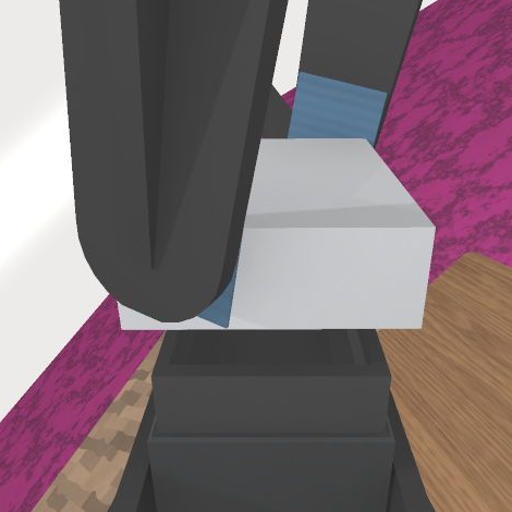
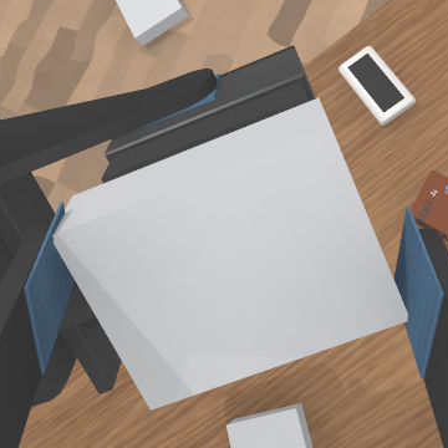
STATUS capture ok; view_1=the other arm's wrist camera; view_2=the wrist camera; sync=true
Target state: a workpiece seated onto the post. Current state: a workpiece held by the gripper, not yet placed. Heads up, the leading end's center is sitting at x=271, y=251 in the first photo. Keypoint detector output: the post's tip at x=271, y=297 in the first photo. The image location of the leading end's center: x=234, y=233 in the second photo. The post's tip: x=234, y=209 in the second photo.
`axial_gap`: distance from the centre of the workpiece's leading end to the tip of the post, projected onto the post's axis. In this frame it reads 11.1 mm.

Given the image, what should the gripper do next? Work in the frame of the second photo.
It's lined up and straight, so guide it straight on.
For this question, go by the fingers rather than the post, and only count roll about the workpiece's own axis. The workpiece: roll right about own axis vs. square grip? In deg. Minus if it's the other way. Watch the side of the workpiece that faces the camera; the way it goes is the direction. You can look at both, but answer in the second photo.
-24
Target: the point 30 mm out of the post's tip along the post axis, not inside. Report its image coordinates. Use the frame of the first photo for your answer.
x=271, y=163
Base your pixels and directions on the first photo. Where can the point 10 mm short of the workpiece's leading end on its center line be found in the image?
x=271, y=206
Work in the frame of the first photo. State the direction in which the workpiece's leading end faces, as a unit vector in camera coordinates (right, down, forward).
[0.00, 0.91, 0.42]
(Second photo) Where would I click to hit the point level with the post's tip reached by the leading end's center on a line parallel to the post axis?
x=234, y=209
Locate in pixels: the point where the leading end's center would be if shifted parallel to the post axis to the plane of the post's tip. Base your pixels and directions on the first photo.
x=271, y=297
